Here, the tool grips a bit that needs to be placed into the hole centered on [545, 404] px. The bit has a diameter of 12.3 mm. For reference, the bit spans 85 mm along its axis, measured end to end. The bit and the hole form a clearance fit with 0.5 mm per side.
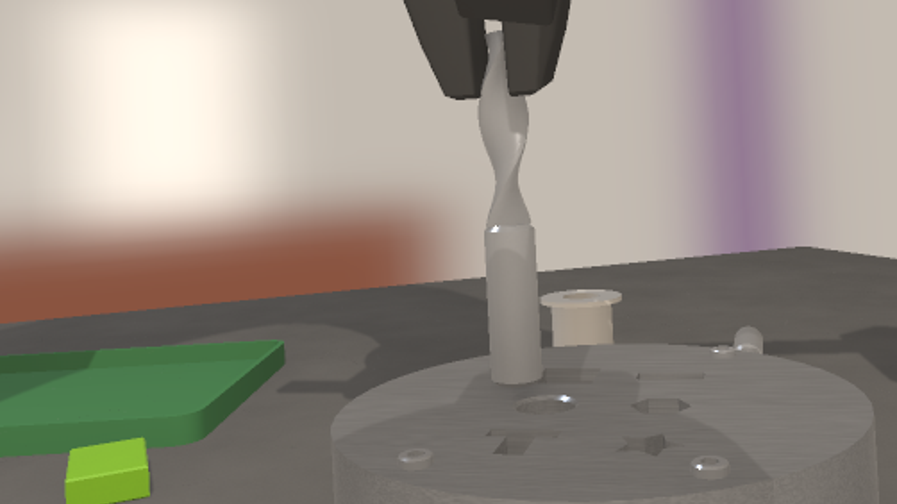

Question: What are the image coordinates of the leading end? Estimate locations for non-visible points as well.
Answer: (517, 382)
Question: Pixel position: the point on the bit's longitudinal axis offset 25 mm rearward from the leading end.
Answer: (511, 278)
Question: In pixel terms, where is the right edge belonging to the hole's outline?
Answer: (575, 402)
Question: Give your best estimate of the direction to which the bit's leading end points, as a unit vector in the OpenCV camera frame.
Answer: [0.05, 1.00, -0.02]
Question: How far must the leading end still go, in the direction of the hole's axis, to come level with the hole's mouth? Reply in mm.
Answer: 1.5 mm
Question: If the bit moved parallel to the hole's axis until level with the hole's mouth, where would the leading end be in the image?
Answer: (517, 388)
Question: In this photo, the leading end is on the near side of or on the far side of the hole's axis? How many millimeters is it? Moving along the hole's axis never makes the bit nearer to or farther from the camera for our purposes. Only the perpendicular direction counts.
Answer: 15.2 mm to the far side
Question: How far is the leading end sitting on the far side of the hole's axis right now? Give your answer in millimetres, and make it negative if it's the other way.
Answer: 15.2
